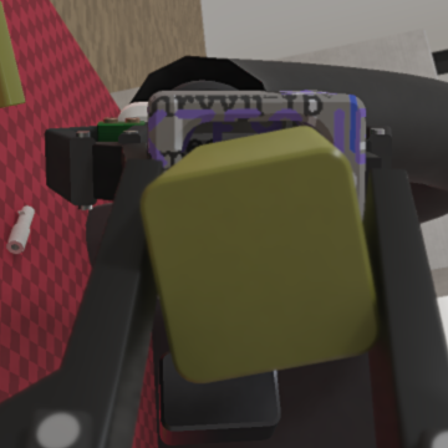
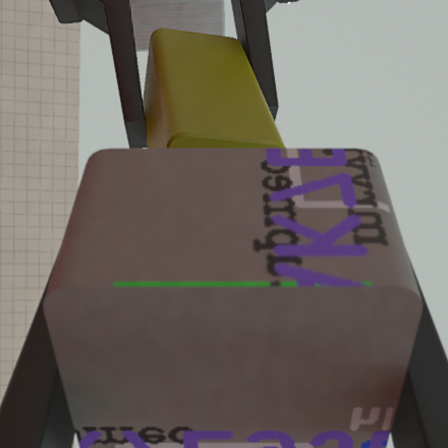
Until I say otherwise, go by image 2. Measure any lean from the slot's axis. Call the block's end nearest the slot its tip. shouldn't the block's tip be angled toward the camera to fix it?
no
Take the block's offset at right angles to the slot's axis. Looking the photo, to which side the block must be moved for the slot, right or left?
Right
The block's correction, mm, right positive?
1.9 mm
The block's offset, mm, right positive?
-1.9 mm
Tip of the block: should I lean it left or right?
Left.
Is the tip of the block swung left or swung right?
It's swung right.
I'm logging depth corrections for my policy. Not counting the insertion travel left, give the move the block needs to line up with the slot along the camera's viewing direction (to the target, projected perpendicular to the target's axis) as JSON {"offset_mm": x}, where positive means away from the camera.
{"offset_mm": -2.8}
